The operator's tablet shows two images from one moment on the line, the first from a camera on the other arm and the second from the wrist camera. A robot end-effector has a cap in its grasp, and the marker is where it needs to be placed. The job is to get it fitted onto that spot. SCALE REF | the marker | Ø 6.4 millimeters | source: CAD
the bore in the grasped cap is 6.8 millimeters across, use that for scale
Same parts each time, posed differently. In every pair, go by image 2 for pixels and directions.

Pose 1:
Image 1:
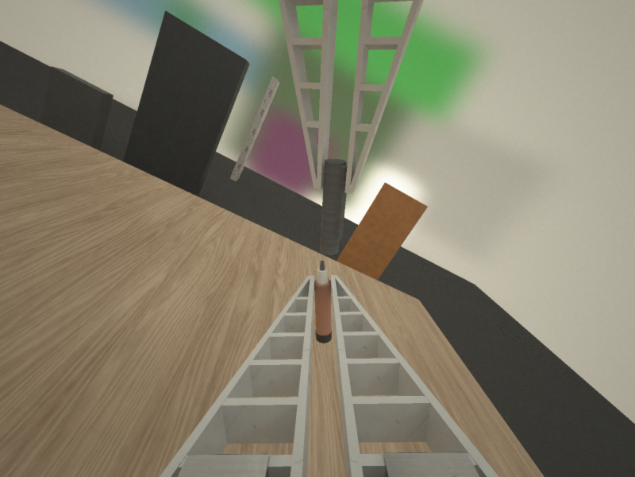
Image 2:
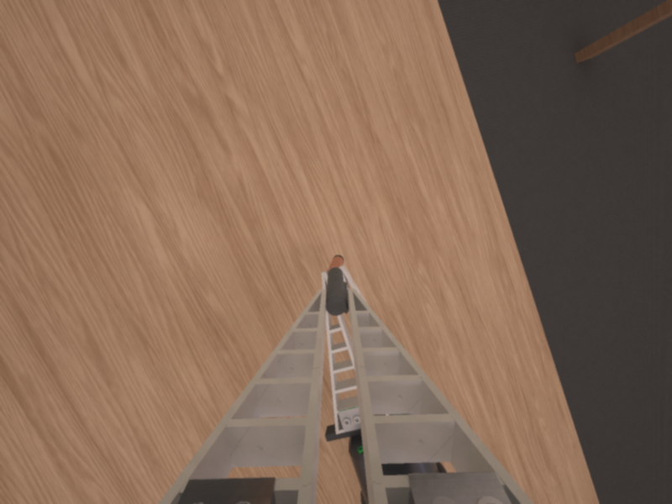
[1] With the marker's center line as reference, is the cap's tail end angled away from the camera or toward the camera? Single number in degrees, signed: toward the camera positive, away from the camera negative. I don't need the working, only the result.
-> -2
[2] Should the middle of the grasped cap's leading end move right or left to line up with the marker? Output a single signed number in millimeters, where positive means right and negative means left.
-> -1.5
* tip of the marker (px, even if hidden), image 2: [331, 277]
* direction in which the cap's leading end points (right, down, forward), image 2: [-0.01, -0.26, 0.97]

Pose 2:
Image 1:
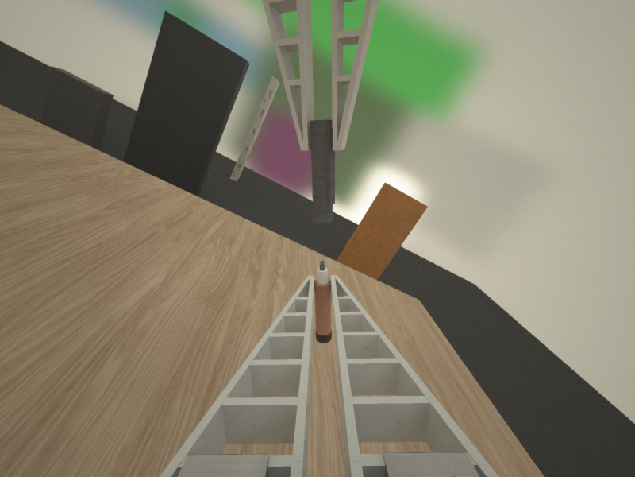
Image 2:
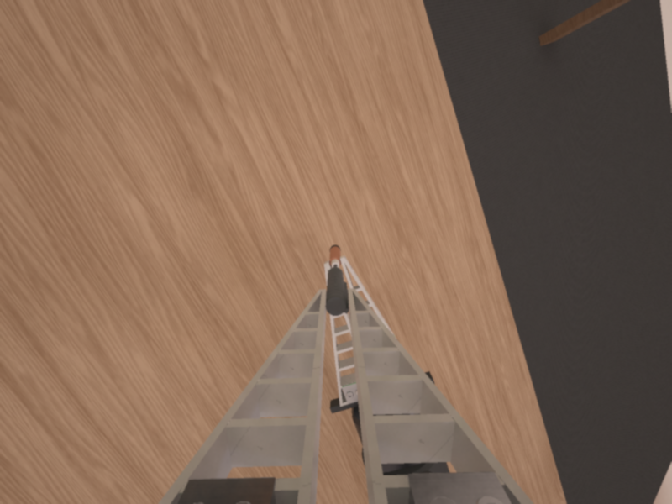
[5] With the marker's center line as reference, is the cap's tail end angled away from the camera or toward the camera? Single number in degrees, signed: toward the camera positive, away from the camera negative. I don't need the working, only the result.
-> 0
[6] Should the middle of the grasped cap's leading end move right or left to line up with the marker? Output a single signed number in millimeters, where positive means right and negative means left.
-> 0.1
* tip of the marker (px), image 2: [335, 268]
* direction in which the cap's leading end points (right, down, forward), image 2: [-0.01, -0.26, 0.97]

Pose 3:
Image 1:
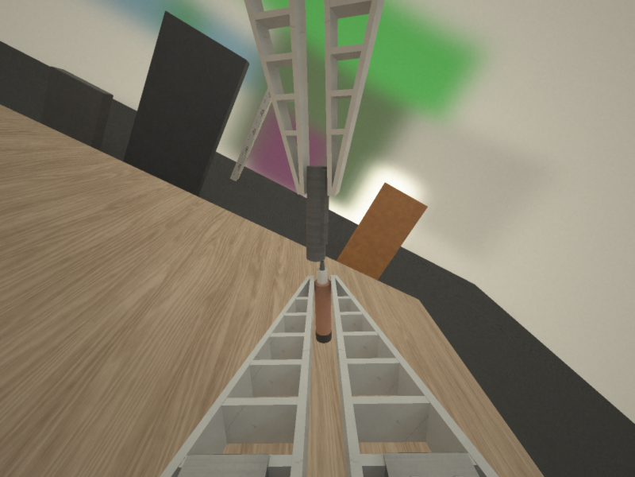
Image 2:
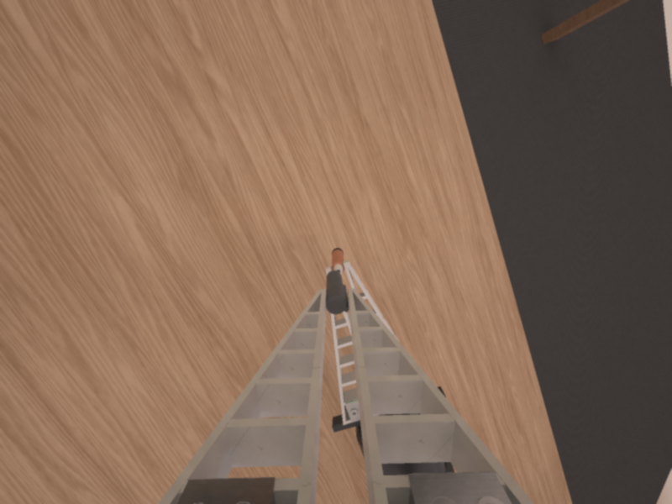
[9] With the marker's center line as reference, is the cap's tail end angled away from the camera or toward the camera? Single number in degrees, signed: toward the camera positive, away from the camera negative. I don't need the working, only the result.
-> 4
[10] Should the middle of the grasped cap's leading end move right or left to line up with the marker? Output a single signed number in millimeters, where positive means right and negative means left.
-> 3.1
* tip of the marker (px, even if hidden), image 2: [338, 274]
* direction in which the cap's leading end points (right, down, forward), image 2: [-0.03, -0.19, 0.98]
